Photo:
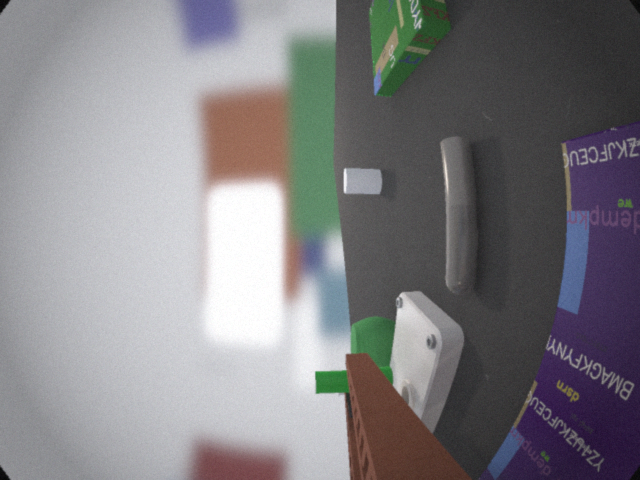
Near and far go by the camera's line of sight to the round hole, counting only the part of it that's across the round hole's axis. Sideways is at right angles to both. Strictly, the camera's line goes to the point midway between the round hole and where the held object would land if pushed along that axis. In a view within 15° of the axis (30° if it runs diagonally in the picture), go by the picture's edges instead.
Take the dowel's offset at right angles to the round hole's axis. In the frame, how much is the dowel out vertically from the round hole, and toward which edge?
11.0 mm, toward the top edge
